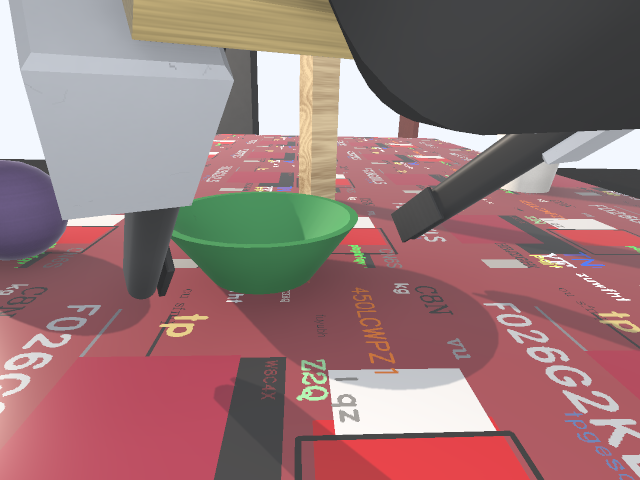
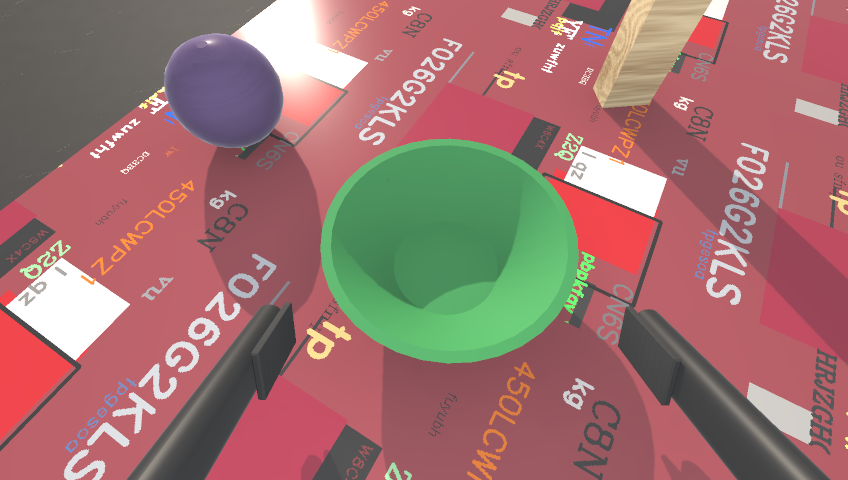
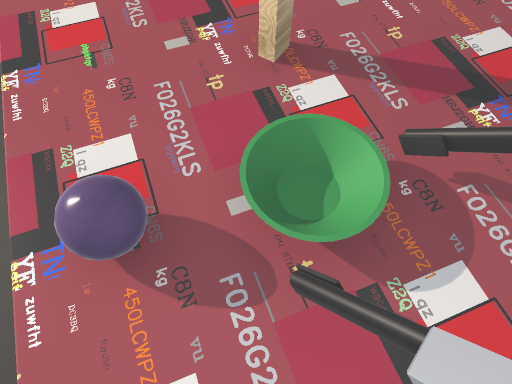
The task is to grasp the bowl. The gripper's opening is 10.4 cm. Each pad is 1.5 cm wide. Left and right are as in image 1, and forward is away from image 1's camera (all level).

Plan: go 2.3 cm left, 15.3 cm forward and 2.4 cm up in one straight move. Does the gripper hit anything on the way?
Yes
